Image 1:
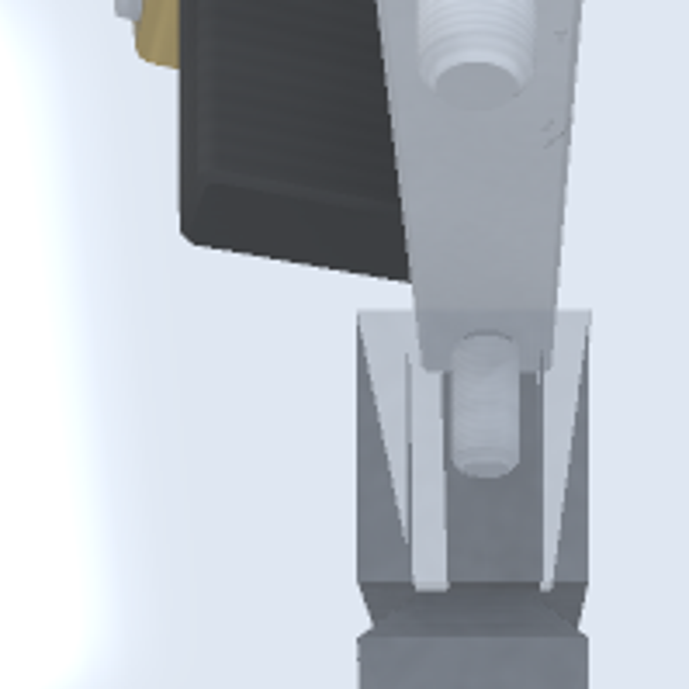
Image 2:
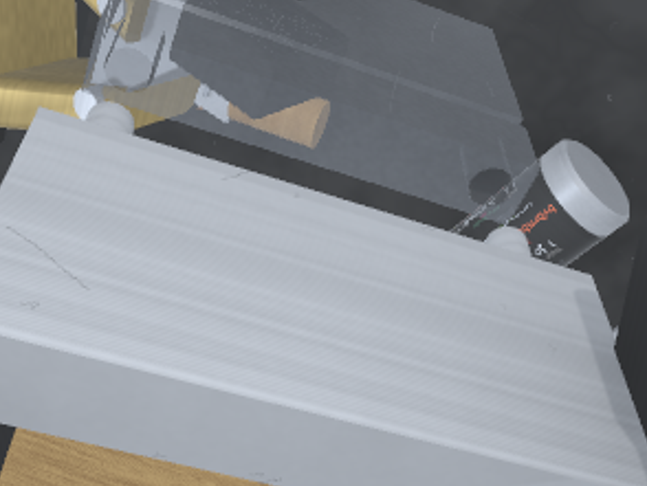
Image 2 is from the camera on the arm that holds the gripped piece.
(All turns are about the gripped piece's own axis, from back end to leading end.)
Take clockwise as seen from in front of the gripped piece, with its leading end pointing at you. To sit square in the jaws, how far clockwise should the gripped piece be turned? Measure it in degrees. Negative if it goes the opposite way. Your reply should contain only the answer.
21
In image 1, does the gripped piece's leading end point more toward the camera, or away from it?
toward
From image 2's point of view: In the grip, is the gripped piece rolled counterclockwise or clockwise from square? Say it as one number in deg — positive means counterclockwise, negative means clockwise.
-21
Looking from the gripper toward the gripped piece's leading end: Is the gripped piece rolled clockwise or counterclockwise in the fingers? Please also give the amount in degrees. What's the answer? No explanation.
clockwise, 21°
